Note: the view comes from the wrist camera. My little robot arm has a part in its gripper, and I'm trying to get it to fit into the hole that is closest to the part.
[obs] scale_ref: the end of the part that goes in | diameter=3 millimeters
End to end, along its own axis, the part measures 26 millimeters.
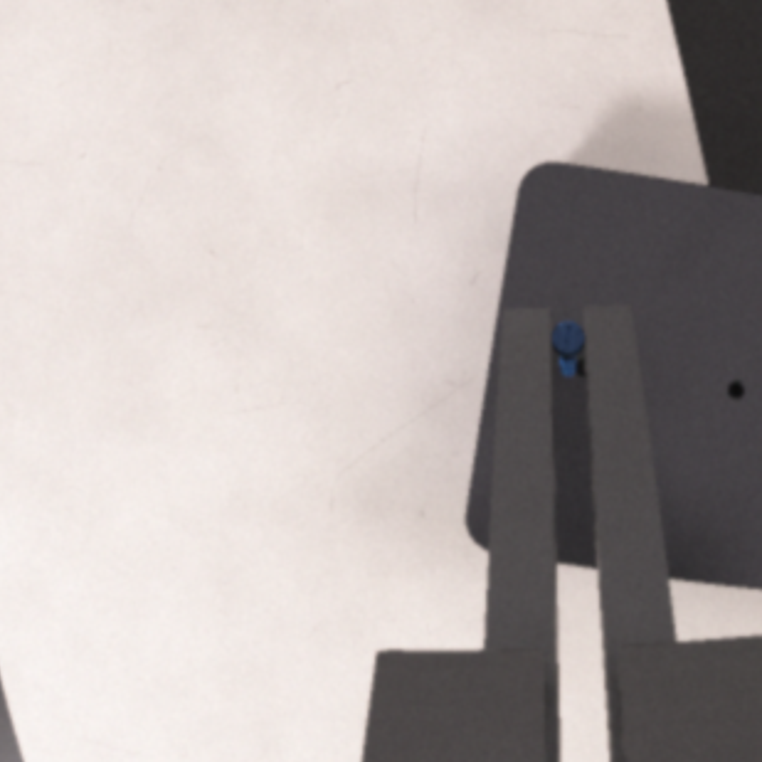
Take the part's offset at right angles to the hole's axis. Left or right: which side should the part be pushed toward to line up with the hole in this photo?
right
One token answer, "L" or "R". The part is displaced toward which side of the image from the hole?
L
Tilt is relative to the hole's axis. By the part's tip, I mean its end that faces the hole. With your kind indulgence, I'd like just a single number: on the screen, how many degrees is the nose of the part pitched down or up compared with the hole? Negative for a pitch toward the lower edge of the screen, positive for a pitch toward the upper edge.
-10°
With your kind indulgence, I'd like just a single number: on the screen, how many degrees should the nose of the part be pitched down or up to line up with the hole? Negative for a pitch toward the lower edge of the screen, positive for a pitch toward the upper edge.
+10°
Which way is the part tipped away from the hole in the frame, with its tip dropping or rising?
dropping
